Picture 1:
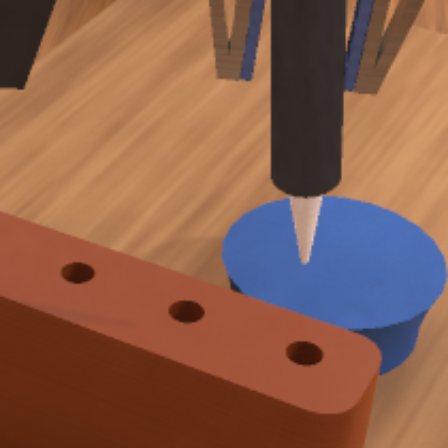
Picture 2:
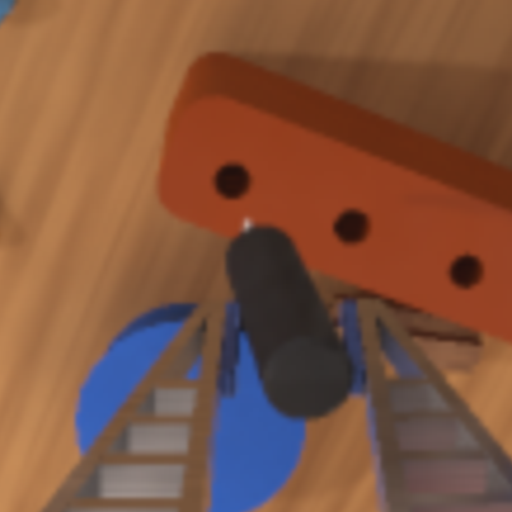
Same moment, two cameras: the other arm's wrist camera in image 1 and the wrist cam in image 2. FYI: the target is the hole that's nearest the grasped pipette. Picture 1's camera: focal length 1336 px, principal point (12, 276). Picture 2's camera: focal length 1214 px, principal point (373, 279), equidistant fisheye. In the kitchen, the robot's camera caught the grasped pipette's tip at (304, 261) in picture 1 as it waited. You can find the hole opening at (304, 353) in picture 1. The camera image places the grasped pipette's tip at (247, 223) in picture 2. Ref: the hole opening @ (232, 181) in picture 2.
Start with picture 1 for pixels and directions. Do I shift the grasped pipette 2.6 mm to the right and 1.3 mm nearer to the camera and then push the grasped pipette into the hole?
Not yet. Swing the grasped pipette's back end 6° to the right, pivoting on its tip. Then make that move, and slide it straight in.

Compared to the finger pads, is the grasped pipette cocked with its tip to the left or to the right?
Right

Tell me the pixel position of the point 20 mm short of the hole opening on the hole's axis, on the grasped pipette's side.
(316, 275)

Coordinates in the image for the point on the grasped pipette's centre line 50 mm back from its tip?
(308, 28)

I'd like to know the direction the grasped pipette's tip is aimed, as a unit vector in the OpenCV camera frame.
[0.12, 0.79, 0.60]

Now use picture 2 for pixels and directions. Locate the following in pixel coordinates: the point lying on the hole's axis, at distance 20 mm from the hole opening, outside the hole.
(233, 212)

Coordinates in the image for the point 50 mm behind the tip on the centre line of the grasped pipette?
(290, 332)

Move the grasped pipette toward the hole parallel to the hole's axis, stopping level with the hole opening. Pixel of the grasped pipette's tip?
(244, 188)

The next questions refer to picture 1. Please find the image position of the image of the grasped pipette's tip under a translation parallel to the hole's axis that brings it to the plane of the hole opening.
(292, 347)
